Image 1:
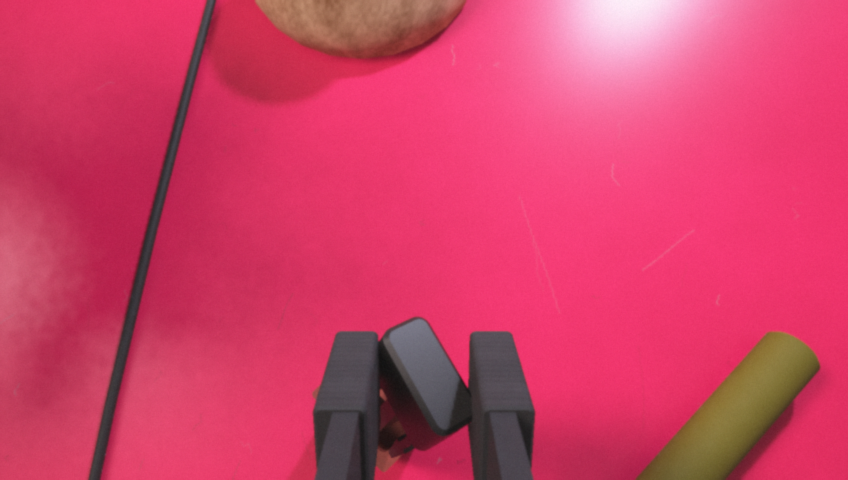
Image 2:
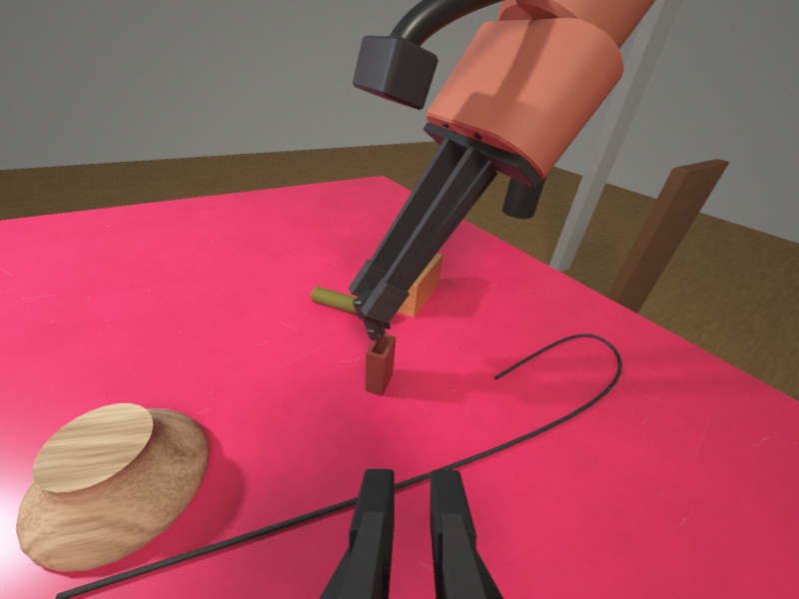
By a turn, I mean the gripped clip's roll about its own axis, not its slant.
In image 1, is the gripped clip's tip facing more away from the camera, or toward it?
Away
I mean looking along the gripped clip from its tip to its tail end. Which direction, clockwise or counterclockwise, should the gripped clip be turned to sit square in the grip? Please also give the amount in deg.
32° counterclockwise
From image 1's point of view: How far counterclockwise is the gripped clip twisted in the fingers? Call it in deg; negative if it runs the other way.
32
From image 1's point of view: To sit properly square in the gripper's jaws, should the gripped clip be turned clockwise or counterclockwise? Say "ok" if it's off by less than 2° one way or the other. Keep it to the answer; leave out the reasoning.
Clockwise
